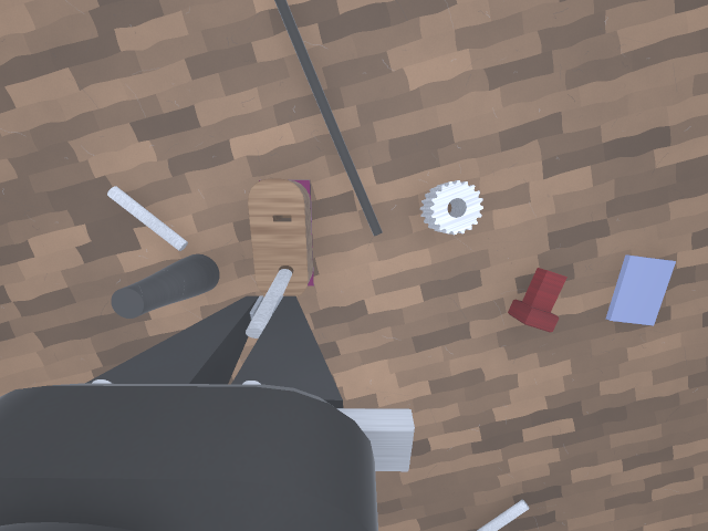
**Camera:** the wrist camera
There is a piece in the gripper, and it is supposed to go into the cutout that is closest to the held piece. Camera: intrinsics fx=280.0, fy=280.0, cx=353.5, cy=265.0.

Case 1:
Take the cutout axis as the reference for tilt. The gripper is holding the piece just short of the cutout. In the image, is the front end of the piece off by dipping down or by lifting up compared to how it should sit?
up

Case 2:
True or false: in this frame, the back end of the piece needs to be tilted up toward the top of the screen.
True

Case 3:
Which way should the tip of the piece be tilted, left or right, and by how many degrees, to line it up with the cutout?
Left, 1.6 degrees

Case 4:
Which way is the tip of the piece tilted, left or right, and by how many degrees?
Right, 1.6 degrees
